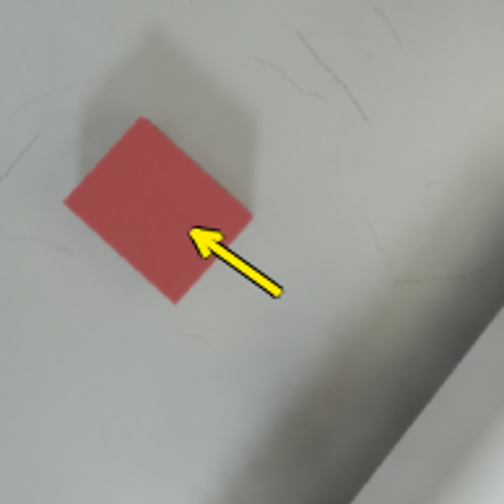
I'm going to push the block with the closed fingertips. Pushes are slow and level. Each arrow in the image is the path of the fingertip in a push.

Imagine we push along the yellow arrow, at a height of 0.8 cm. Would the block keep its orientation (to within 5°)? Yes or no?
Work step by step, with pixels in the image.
The push goes from (277, 291) to (195, 233).
In the image, it goes mostly left.
The center of mass is at (161, 208).
The push's line passes through the center of mass.
Pushing left, through the center of mass, slides it with almost no turn.
Answer: Yes
